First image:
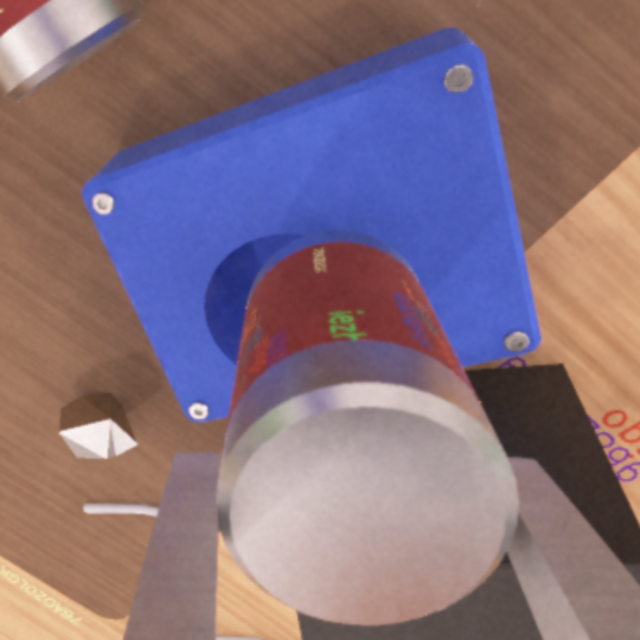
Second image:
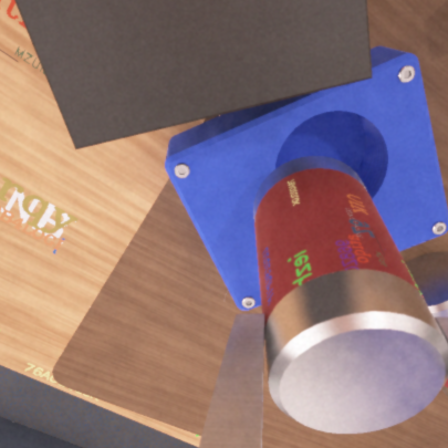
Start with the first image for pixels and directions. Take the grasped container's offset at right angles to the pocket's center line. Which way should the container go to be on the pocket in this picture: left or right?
left
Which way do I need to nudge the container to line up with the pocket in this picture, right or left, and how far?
Left, 10 mm
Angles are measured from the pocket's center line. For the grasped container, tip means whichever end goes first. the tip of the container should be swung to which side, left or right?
right
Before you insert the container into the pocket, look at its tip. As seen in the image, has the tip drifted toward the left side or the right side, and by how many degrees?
The left side, 3.6 degrees
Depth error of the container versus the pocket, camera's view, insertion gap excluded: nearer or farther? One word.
nearer
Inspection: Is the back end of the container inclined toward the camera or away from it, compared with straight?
The back end is inclined 6.7° toward the camera.
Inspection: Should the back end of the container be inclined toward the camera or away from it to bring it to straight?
The back end should be inclined 6.7° away from the camera.
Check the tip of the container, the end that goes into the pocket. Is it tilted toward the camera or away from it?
Away from it
